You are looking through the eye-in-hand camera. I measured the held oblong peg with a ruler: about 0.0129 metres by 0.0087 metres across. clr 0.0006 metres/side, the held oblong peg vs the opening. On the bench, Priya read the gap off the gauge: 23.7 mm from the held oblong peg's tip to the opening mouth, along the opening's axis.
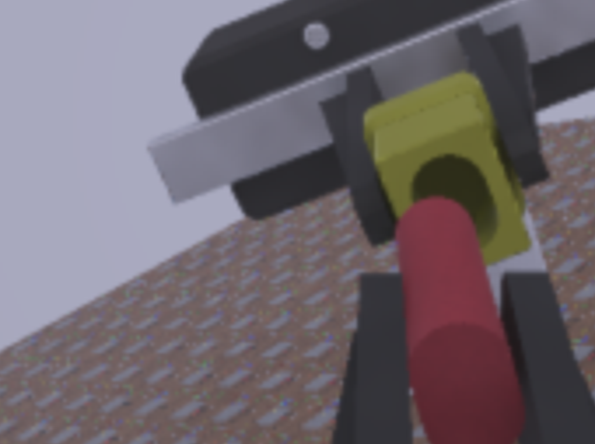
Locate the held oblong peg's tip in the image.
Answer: (440, 252)
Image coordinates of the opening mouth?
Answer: (454, 205)
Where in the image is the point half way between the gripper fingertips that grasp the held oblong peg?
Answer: (450, 296)
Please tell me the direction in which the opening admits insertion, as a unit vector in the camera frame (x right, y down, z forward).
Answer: [-0.03, -0.24, 0.97]
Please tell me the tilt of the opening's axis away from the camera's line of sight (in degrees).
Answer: 18
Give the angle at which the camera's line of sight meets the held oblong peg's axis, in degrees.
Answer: 20
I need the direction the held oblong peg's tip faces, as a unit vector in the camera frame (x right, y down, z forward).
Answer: [-0.03, -0.24, 0.97]
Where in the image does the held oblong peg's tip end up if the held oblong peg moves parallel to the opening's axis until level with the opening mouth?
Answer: (428, 189)
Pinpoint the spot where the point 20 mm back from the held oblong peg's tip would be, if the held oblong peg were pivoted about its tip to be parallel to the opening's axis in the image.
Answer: (454, 326)
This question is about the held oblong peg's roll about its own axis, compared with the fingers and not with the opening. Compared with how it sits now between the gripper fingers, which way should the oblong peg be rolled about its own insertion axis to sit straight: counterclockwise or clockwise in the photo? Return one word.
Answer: clockwise
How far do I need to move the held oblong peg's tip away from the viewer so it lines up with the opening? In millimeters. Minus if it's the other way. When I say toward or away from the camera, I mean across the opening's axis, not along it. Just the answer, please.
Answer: 2.9
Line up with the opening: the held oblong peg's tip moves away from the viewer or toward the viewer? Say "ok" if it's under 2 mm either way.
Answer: away
